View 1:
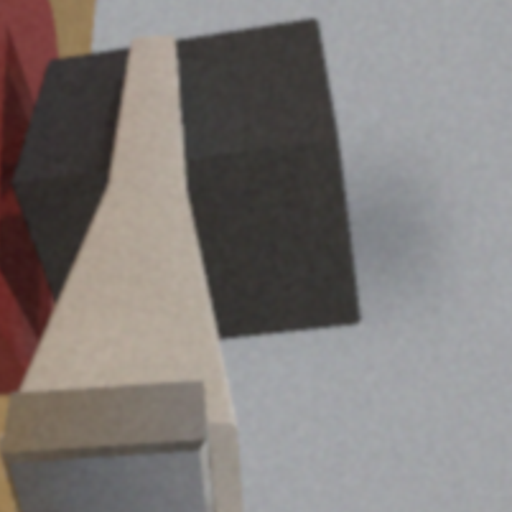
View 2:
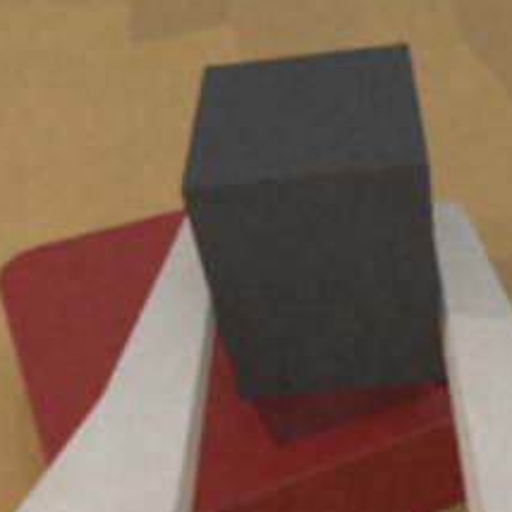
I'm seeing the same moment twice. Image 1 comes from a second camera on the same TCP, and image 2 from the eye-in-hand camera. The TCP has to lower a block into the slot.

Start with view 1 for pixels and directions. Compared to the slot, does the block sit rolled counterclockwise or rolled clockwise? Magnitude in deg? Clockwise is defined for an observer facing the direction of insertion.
24.6° clockwise

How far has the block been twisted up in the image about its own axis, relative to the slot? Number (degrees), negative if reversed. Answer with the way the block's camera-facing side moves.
24.6

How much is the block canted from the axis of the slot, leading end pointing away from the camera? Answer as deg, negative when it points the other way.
6.5

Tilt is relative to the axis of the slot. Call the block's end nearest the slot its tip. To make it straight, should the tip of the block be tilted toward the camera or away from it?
The tip should be tilted 6.5° toward the camera.

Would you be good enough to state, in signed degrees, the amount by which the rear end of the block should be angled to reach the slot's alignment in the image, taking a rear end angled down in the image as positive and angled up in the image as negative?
+3.4°

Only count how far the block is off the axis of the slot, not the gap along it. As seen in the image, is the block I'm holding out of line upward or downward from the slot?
downward
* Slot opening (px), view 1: (29, 200)
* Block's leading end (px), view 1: (59, 204)
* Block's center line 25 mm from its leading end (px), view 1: (188, 186)
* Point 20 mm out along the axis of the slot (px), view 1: (133, 192)
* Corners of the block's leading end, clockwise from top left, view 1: (46, 64), (95, 218), (72, 351), (11, 184)
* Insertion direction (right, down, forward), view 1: [-1.00, 0.08, 0.04]
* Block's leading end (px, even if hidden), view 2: (338, 319)
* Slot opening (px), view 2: (336, 336)
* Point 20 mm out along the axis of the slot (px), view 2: (335, 263)
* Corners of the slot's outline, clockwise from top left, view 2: (208, 305), (378, 255), (475, 369), (282, 439)
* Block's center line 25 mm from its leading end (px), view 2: (324, 228)
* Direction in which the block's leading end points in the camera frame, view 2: [0.12, 0.78, 0.62]
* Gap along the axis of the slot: 5.8 mm
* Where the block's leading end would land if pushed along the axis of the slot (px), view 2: (338, 339)
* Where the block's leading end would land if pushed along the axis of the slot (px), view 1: (29, 206)
